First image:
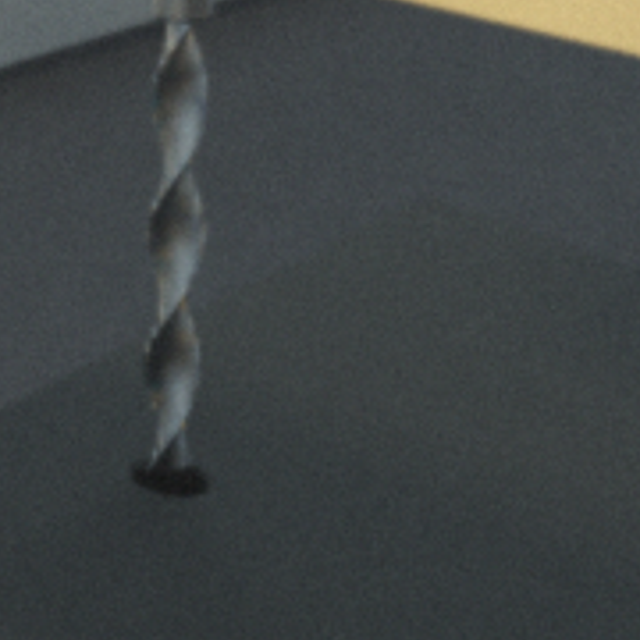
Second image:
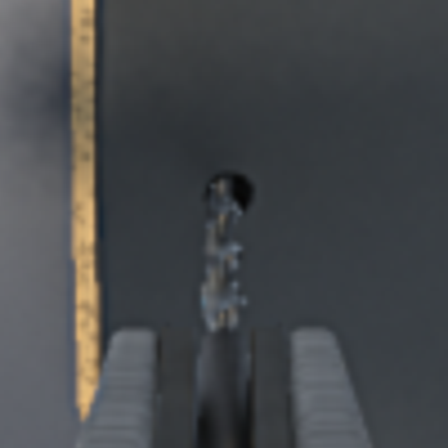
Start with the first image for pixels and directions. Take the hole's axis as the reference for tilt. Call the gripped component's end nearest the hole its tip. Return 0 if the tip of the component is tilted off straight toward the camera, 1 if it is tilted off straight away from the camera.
0
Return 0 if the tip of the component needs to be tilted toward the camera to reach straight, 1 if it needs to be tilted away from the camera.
1
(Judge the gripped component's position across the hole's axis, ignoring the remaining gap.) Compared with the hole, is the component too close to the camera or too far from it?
Too far
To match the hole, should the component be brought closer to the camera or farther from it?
Closer
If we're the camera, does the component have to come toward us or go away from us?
toward us
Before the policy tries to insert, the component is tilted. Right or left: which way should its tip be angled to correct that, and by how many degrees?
Left, 7.1 degrees
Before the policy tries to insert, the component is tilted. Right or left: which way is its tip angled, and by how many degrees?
Right, 7.1 degrees
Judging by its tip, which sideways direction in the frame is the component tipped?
Right
